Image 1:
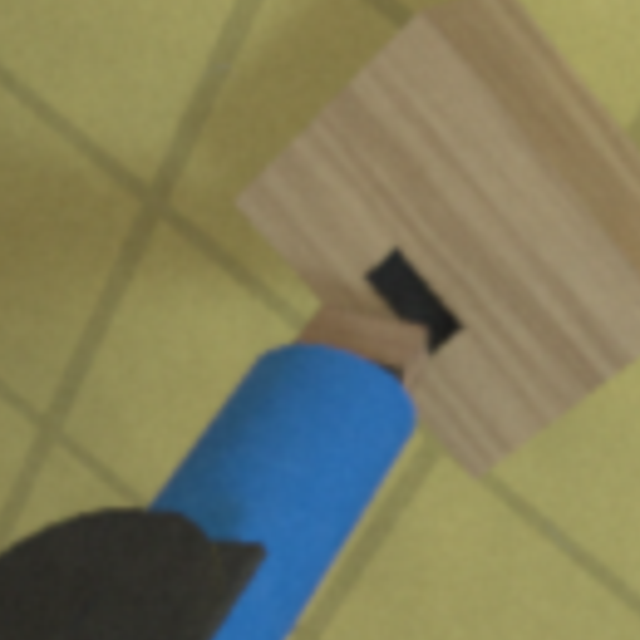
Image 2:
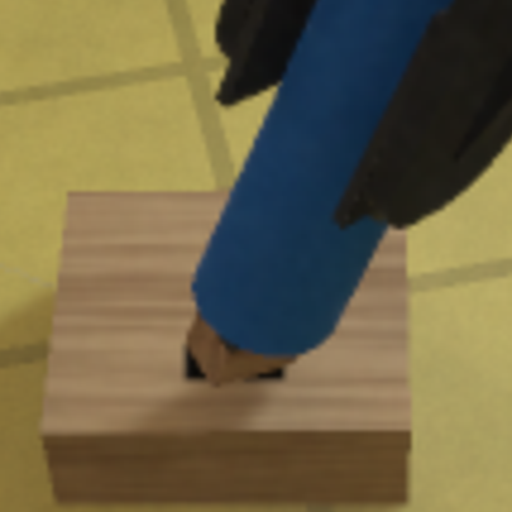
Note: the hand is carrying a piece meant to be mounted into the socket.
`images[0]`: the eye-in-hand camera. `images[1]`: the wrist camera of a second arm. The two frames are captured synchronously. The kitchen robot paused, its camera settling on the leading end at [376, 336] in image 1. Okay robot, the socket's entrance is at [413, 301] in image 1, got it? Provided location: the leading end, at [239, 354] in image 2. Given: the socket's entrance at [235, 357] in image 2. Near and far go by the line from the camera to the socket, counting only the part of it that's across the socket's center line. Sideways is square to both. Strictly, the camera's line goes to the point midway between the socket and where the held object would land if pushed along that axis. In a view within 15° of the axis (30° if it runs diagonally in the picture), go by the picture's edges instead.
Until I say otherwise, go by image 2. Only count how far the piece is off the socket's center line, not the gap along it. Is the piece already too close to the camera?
Yes
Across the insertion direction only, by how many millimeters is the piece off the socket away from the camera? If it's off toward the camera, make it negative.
-2.9 mm
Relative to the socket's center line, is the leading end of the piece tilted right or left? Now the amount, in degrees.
20 degrees left
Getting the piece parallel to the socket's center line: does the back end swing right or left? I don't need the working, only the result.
left
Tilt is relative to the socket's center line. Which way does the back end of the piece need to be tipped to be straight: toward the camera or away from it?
The back end needs to be tipped away from the camera.
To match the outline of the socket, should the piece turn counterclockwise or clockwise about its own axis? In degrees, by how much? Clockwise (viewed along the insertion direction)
33 degrees clockwise
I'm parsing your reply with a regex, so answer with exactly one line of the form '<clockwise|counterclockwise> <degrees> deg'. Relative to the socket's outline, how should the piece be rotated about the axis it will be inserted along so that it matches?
clockwise 33 deg
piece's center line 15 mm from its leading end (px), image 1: [302, 446]
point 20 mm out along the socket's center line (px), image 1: [257, 389]
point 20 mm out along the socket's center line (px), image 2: [223, 215]
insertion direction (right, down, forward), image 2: [0.02, 0.54, 0.84]
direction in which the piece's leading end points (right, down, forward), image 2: [-0.32, 0.49, 0.81]
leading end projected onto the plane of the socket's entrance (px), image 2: [241, 379]
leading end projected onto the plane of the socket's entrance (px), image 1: [402, 321]
